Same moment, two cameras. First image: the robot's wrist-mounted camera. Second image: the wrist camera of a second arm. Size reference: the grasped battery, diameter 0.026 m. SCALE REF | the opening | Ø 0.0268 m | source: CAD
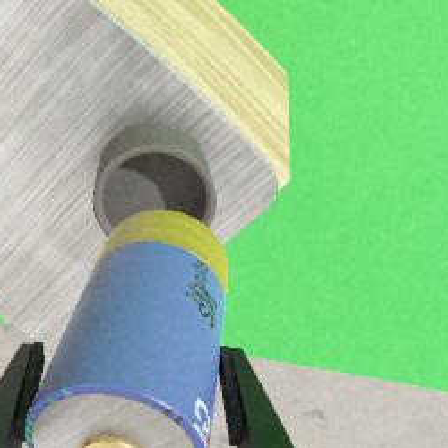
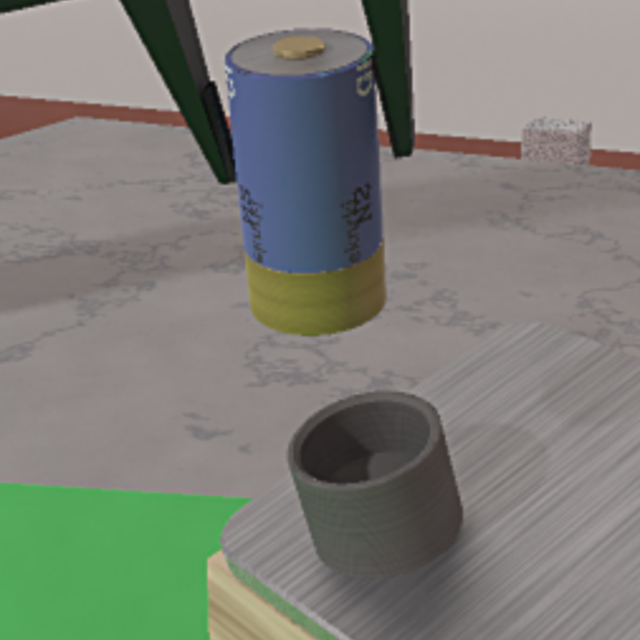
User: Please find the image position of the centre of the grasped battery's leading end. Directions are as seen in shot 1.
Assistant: (164, 265)
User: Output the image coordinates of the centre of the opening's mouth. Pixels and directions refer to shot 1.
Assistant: (154, 203)
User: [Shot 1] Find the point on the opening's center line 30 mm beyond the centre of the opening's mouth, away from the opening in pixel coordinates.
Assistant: (158, 260)
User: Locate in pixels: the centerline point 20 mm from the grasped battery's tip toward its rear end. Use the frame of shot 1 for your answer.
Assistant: (149, 323)
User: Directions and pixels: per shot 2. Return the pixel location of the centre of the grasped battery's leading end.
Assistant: (318, 301)
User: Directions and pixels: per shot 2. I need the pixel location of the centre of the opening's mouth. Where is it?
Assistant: (363, 436)
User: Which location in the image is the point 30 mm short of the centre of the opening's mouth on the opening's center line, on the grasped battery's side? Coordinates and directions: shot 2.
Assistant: (327, 309)
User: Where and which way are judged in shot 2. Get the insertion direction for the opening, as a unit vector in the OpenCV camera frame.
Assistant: [0.23, 0.88, 0.42]
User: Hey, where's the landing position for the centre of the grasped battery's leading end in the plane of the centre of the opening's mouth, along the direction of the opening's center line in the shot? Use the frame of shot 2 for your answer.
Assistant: (357, 437)
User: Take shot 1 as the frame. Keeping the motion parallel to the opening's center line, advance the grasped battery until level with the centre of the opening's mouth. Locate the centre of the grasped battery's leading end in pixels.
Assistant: (160, 203)
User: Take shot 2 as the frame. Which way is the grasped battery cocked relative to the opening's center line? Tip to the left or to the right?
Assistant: Left
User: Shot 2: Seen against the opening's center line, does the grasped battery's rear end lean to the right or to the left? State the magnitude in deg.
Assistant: 10° right
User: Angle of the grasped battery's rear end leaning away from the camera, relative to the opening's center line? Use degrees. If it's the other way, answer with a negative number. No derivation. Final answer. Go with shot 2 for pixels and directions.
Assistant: -2
